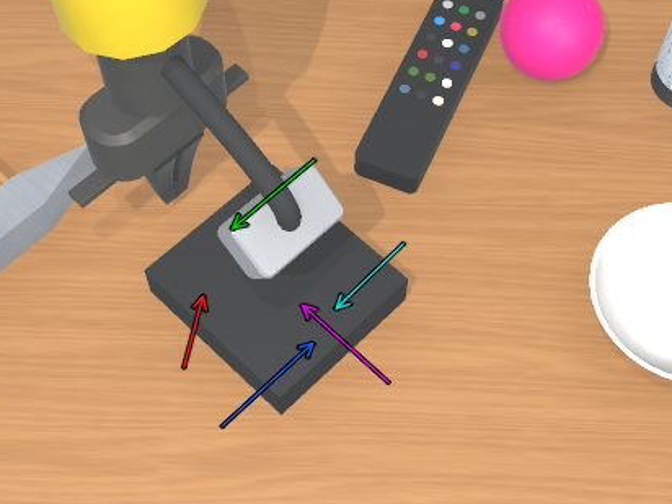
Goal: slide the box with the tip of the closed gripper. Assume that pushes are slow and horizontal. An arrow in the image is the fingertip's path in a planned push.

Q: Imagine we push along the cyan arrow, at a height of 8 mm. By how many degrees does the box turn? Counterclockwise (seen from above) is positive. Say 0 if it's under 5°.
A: -24
